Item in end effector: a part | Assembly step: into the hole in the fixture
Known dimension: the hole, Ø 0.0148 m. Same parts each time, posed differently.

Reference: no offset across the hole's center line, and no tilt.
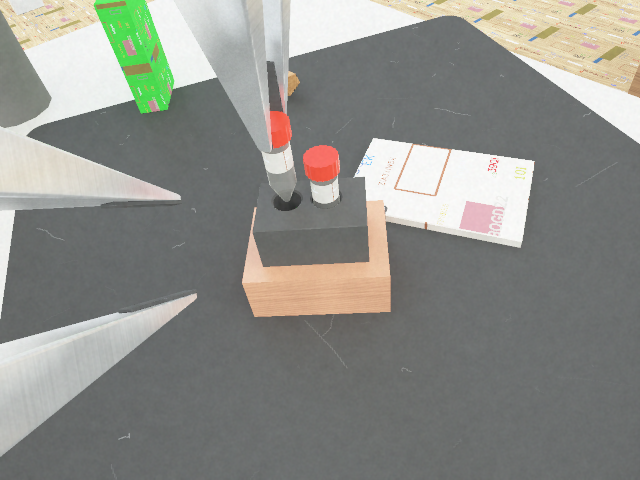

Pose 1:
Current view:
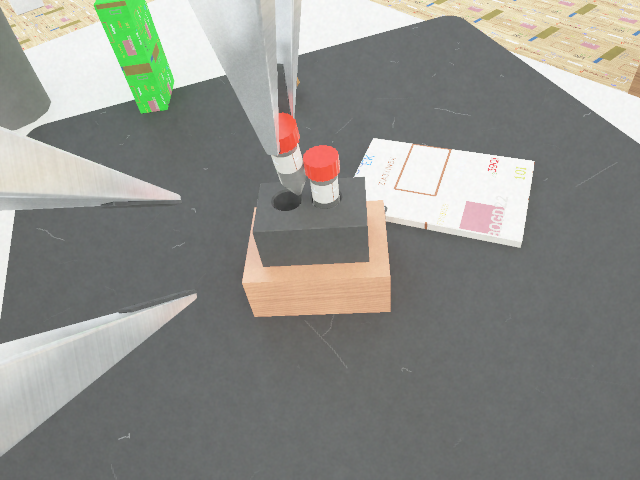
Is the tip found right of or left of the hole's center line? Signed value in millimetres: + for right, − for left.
6.5

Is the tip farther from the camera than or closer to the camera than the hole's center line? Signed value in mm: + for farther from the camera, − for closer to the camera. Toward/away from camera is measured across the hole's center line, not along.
3.3
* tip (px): (298, 192)
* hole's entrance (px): (286, 199)
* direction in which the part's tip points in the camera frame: [0.16, 0.53, 0.83]

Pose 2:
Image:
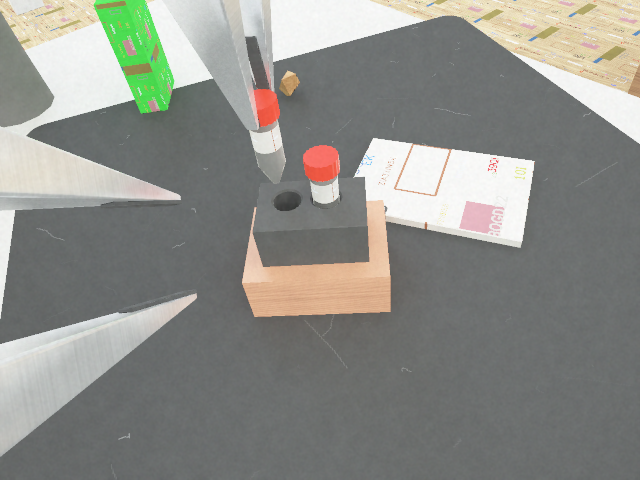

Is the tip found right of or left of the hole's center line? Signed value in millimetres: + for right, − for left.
-3.3

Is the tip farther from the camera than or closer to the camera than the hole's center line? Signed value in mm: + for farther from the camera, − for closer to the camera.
4.4
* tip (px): (276, 181)
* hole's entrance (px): (286, 199)
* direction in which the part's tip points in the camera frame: [0.11, 0.67, 0.74]
